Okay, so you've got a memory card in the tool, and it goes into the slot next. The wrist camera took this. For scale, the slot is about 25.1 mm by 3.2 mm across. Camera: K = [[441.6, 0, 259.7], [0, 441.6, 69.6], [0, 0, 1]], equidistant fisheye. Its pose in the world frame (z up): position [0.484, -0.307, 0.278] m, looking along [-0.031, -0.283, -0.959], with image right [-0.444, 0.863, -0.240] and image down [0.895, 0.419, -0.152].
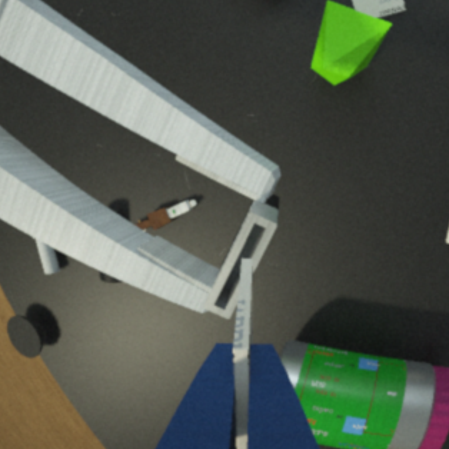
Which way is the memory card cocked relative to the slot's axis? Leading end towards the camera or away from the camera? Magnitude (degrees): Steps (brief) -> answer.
Leading end at [247, 307]
30 mm back along its center line: [242, 400]
If it were straight, that would be at [229, 390]
The difference has a component of 7.1 px away from the camera
At about 4.72 px/mm, that's 7.1 / 4.72 = 1.5 mm
Its tail end leans asin(1.5 / 30) = 3° that way, so its leading end points towards the camera
=> towards, 3°
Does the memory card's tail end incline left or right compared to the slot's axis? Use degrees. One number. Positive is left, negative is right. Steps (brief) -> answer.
Leading end at [247, 307]
30 mm back along its center line: [242, 400]
If it were straight, that would be at [229, 390]
The difference has a component of 15.8 px right
At about 6.6 px/mm, that's 15.8 / 6.6 = 2.4 mm
Its tail end leans asin(2.4 / 30) = 5° that way, so its leading end points left
=> -5
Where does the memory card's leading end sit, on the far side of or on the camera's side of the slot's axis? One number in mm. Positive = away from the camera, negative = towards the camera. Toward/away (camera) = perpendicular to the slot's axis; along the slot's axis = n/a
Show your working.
Leading end at [247, 307], slot at [239, 268]
Gap along the axis ≈ 15.8 mm
Pushed straight in, it lands at [253, 279]
Its miss has a component of 7.2 px away from the camera
Scale that way ≈ 3.64 px/mm
Offset = 7.2 / 3.64 = 2.0 mm
=> 2.0
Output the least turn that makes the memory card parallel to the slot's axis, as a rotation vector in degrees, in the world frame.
[5, -2, 0]
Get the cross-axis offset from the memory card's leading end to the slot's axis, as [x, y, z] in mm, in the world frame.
[-1.0, -4.4, 0.9]
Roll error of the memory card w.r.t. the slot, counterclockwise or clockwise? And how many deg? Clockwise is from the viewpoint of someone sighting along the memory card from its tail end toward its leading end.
counterclockwise, 24°
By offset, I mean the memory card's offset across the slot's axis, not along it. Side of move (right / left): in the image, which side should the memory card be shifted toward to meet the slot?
Left
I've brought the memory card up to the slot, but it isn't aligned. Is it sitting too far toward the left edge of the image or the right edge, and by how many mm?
The right edge, 4.1 mm
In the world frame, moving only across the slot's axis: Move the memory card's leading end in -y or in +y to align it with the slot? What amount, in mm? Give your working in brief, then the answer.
Move right ≈ -4.1 mm, along [-0.23, 0.95, -0.19]
Move away from the camera ≈ -2.0 mm, along [0.97, 0.22, -0.04]
y: -4.1 × 0.95 + -2.0 × 0.22 = -4.3 mm
=> -y, 4.3 mm
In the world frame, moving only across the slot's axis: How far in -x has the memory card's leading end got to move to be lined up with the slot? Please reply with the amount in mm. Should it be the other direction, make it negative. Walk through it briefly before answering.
Move right ≈ -4.1 mm, along [-0.23, 0.95, -0.19]
Move away from the camera ≈ -2.0 mm, along [0.97, 0.22, -0.04]
x: -4.1 × -0.23 + -2.0 × 0.97 = -1.0 mm
=> 1.0
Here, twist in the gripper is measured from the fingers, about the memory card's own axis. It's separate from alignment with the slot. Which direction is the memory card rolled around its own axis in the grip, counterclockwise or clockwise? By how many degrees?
0°
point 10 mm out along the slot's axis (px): [234, 284]
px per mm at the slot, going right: 4.1
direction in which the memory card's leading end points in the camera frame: [0.00, 0.00, 1.00]
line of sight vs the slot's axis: 23°
